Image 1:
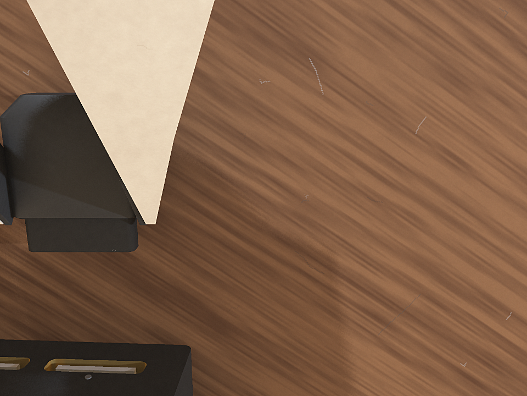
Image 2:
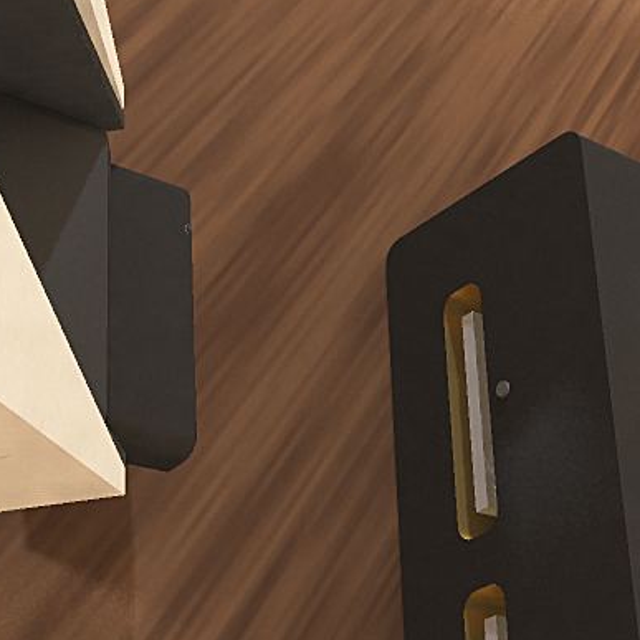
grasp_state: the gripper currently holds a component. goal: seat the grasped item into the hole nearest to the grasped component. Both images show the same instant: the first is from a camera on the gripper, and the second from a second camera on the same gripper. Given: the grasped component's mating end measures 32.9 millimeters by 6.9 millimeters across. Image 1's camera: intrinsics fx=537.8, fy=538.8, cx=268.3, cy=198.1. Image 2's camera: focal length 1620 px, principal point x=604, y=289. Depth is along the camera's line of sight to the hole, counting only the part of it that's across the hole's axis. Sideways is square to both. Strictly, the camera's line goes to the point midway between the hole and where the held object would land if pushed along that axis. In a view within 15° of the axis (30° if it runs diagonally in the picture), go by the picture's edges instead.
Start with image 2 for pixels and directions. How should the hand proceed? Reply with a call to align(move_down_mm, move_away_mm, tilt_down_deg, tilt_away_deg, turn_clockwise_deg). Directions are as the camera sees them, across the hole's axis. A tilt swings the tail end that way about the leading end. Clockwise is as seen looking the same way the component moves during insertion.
align(0.1, 0.0, 0, 0, 3)
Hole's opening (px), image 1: x=95, y=366
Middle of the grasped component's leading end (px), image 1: x=84, y=248
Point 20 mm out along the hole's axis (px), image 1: x=90, y=311
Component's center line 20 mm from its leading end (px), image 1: x=78, y=185
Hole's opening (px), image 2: x=469, y=407
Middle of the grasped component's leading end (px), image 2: x=176, y=325
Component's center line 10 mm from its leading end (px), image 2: x=91, y=301
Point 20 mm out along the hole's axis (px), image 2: x=338, y=371
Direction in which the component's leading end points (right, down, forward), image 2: [0.70, 0.26, 0.67]
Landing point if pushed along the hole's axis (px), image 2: x=469, y=406
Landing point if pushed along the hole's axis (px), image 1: x=95, y=366
